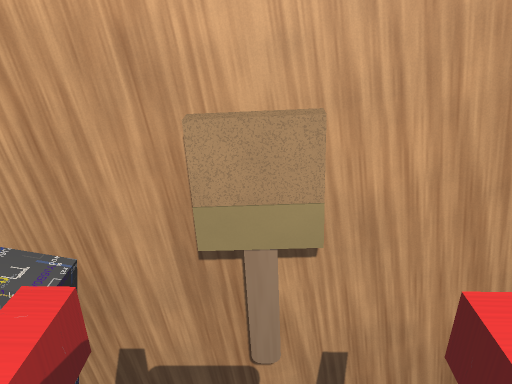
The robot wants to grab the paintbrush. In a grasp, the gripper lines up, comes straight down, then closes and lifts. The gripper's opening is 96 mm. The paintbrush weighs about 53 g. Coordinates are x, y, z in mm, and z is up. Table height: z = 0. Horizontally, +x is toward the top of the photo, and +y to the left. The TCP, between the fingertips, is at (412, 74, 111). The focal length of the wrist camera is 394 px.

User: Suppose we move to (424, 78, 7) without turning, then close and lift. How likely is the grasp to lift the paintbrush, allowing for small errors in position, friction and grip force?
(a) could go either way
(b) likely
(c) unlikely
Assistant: b
